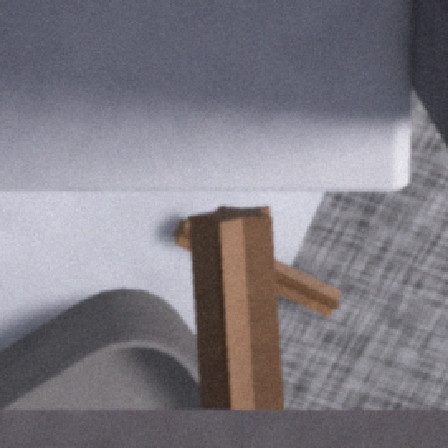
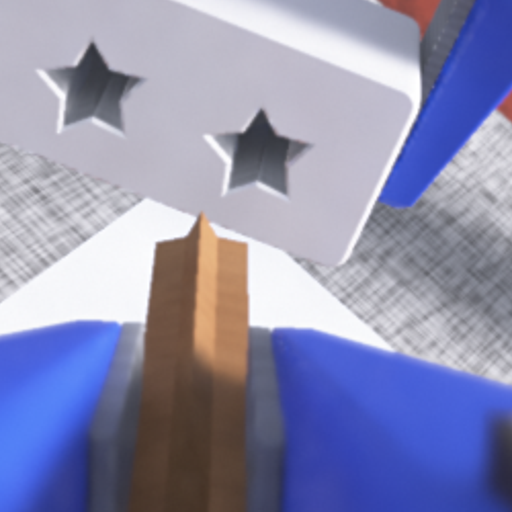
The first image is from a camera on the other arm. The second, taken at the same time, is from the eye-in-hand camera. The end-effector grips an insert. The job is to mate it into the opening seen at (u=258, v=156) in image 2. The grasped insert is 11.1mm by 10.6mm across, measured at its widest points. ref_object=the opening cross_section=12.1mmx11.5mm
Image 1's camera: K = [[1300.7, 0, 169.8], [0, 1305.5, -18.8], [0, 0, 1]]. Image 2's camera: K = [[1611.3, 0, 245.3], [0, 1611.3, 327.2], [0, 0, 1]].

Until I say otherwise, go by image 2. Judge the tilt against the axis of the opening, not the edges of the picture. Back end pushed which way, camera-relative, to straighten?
Away from the camera.
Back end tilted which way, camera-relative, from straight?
Toward the camera.
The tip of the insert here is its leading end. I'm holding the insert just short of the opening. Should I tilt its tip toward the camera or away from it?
Toward the camera.
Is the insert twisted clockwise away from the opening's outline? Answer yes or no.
No
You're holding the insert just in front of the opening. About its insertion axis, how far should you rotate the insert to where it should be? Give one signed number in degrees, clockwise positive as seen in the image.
+2°
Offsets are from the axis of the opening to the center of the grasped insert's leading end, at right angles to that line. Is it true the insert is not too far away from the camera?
No
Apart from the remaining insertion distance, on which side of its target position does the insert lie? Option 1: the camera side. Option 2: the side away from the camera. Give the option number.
2
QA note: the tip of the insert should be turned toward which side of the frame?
Right
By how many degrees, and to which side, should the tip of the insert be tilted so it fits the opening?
5° to the right
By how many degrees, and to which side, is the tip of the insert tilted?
5° to the left
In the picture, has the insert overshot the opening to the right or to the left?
It has overshot to the left.
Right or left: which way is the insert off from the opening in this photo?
It's off to the left.
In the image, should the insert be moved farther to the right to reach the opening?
Yes
